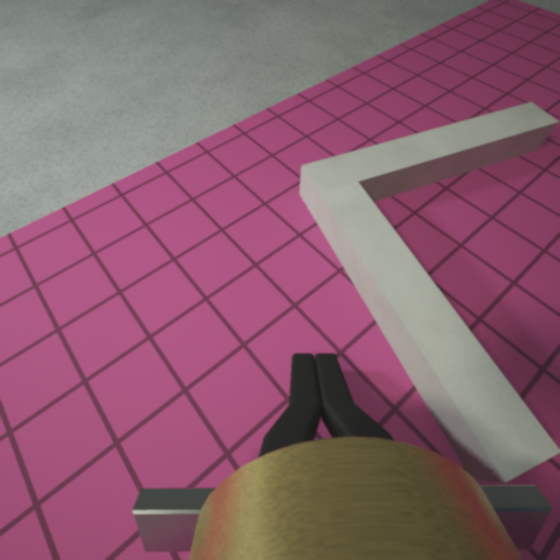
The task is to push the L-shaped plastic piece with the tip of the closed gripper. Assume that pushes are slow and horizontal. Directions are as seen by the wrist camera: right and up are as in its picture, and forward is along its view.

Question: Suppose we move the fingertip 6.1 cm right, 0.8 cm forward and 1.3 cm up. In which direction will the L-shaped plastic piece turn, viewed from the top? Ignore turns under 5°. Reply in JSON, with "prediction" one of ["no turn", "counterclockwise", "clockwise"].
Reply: {"prediction": "counterclockwise"}
